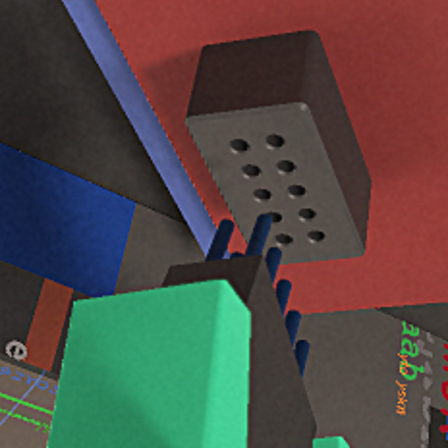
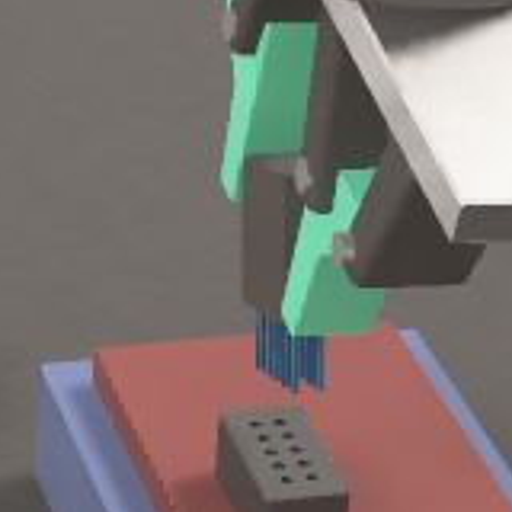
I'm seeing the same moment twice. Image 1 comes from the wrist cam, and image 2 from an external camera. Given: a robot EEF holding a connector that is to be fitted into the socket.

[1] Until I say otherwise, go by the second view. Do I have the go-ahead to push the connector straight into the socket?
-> Not yet. Swing the connector's tail end 4° right and 18° closer to the camera, pivoting on its tip. Then slide it straight in.
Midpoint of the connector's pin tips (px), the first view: (266, 287)
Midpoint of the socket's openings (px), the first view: (279, 194)
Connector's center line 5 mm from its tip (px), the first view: (256, 319)
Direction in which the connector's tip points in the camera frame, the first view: [0.13, -0.57, 0.81]
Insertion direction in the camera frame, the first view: [0.09, -0.80, 0.60]
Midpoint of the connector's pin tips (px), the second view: (290, 379)
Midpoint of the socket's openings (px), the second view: (283, 449)
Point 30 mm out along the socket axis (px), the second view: (299, 256)
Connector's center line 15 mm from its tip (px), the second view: (291, 269)
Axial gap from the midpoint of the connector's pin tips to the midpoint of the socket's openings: 1.12 cm
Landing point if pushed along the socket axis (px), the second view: (284, 450)
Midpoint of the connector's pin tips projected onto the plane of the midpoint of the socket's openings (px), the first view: (280, 195)

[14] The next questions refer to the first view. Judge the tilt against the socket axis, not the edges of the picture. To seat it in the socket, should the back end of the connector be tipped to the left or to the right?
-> right
